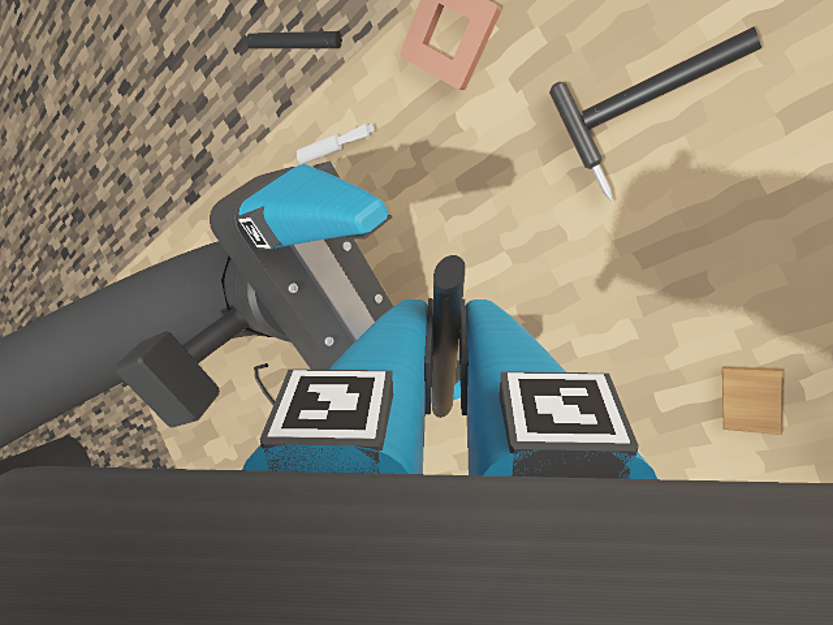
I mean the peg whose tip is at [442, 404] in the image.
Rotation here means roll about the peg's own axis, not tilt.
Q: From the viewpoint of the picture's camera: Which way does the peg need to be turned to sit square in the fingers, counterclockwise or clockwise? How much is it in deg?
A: 20° counterclockwise

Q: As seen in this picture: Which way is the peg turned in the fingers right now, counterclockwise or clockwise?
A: clockwise

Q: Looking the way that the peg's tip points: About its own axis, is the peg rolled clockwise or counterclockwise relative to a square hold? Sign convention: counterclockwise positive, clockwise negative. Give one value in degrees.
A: -20

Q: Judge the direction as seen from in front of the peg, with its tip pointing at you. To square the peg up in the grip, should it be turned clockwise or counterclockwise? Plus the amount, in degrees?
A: 20° clockwise
